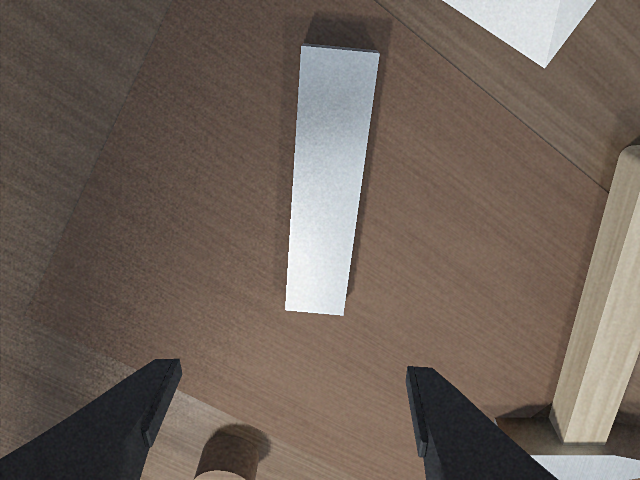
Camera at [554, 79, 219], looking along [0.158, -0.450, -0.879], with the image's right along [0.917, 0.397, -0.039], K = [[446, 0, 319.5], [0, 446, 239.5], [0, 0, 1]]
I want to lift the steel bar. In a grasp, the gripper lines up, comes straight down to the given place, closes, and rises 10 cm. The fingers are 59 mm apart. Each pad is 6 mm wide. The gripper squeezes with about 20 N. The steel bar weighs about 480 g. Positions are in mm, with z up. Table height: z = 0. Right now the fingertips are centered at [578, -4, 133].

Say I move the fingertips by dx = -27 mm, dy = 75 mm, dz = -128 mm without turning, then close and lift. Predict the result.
The fingers miss it, and close on air.

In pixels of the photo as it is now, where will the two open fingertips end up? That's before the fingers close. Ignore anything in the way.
[259, 15] and [396, 16]

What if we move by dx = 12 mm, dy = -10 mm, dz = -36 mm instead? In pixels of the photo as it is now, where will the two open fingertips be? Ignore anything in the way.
[238, 320] and [408, 325]

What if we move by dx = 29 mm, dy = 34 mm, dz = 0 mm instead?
[336, 309] and [587, 315]

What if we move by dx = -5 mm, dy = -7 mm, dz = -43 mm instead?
[200, 287] and [368, 291]

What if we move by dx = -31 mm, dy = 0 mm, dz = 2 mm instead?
[57, 330] and [293, 337]

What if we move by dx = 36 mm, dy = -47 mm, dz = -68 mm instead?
[276, 353] and [406, 357]

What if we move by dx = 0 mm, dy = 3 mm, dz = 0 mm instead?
[184, 358] and [411, 365]

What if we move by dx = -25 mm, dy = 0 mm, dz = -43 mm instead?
[150, 251] and [324, 255]
